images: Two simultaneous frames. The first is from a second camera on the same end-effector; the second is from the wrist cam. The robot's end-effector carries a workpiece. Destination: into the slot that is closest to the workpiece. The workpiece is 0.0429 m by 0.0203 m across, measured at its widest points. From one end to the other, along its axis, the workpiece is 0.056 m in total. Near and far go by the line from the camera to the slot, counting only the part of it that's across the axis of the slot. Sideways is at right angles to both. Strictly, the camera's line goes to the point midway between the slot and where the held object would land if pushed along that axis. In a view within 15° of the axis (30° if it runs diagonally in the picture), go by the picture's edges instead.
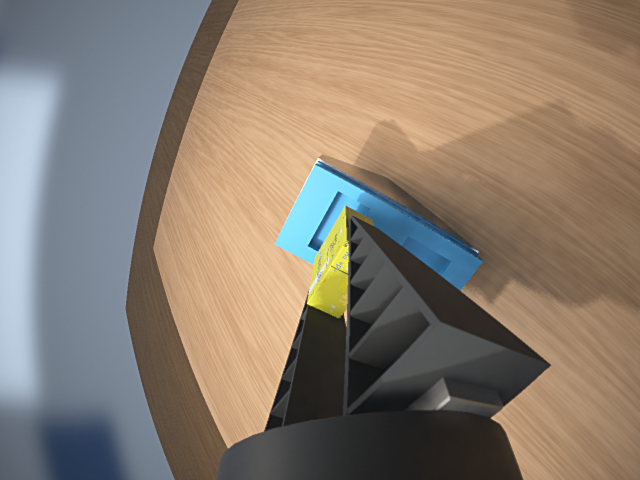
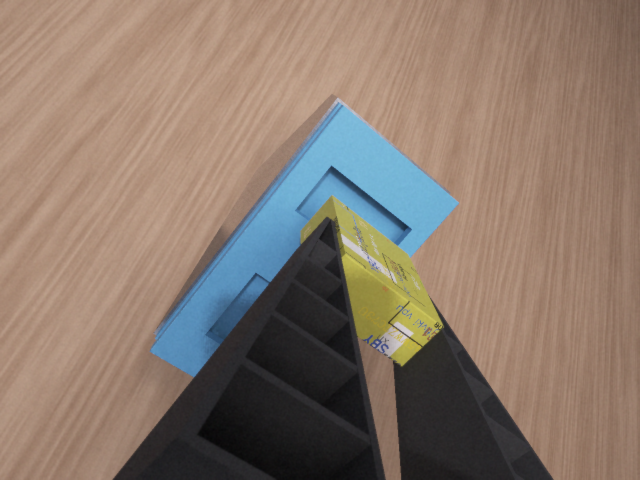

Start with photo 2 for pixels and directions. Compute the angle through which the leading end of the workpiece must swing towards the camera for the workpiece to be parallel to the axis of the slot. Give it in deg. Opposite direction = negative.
-3
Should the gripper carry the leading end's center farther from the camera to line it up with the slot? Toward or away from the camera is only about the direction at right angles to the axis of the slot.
no
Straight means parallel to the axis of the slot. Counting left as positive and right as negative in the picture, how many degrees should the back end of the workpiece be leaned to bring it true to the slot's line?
-4°
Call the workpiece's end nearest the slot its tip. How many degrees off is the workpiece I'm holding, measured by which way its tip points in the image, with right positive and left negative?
4°
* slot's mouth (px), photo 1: (337, 227)
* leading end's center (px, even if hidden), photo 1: (342, 238)
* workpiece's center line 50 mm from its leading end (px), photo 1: (343, 276)
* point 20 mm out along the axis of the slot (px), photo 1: (335, 238)
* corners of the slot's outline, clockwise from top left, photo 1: (338, 190), (370, 208), (337, 262), (307, 246)
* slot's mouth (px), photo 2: (354, 220)
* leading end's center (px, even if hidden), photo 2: (354, 242)
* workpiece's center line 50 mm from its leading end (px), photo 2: (372, 304)
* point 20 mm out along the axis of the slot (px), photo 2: (362, 234)
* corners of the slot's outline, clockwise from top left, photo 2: (331, 165), (412, 229), (376, 270), (294, 210)
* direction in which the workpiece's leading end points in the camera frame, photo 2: [-0.05, -0.41, 0.91]
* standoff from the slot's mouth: 16.6 mm
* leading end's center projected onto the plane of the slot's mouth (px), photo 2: (349, 229)
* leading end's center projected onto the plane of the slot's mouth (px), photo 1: (344, 230)
